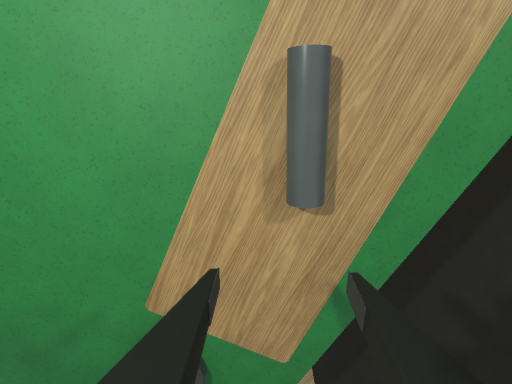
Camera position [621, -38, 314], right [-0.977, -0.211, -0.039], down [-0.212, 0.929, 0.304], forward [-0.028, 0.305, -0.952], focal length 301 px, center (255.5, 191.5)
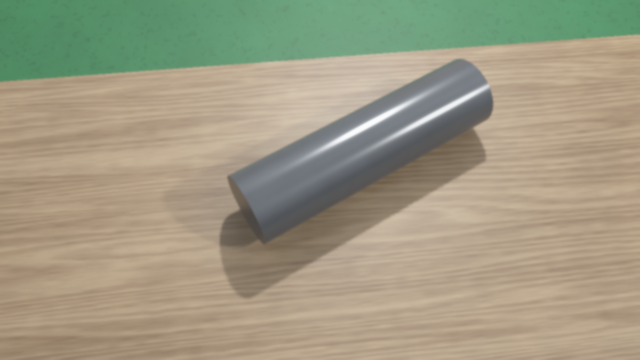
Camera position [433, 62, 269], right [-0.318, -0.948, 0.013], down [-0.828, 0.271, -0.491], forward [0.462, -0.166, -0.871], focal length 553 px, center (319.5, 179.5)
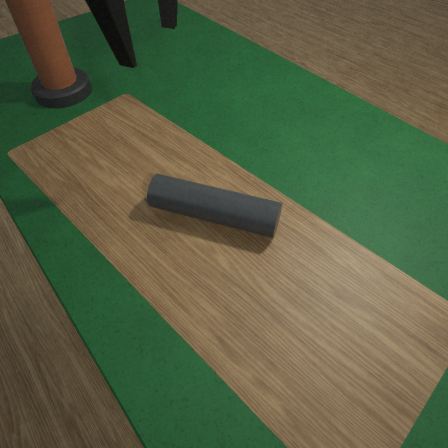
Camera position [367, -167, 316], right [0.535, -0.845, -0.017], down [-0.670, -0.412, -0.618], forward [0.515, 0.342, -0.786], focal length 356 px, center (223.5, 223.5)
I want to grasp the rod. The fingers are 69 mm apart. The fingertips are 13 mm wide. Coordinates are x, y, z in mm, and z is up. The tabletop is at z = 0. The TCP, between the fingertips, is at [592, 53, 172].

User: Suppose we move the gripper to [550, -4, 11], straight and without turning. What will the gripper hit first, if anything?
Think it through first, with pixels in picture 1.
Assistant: Path of the gripper's tip: [282, 279] to [330, 146]
Height above the table: 172 mm to 11 mm
After 156 mm, a finger hits the rod at [290, 147].
Answer: The rod
